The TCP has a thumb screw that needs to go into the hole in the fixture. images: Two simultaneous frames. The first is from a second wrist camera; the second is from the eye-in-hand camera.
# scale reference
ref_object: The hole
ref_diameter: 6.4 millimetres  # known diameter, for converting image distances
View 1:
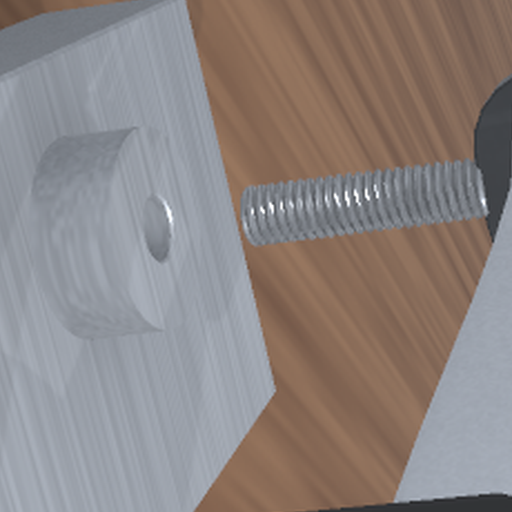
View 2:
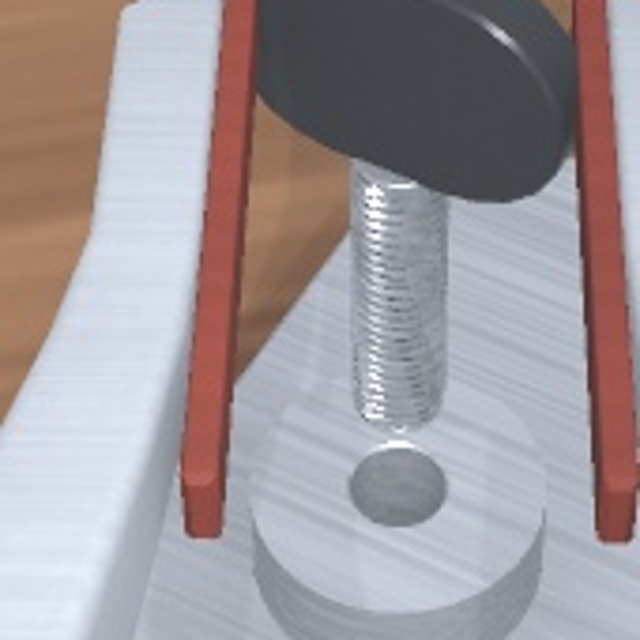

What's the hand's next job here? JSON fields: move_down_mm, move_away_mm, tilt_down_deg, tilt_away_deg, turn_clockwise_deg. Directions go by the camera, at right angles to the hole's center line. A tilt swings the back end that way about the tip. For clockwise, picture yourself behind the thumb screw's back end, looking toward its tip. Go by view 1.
{"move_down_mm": 0.0, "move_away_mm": 0.0, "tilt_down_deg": 0, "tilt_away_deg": 0, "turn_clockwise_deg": 0}
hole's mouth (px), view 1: [159, 227]
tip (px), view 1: [250, 216]
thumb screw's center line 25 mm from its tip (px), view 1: [506, 184]
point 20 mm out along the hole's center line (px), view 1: [358, 202]
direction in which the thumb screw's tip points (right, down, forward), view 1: [-0.98, 0.12, 0.13]
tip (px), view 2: [398, 398]
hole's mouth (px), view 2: [398, 484]
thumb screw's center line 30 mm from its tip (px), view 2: [400, 65]
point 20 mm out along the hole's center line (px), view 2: [399, 290]
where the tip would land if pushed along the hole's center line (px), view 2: [398, 484]
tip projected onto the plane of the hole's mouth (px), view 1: [159, 227]
